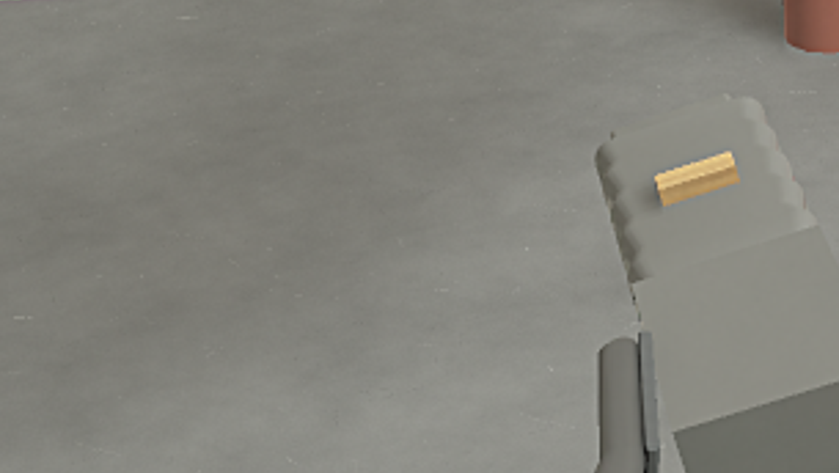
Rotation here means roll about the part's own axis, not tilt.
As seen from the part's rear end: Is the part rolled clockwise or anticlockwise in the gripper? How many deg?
anticlockwise, 16.6 degrees

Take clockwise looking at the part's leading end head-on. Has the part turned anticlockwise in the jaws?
no

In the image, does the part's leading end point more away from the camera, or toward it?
away
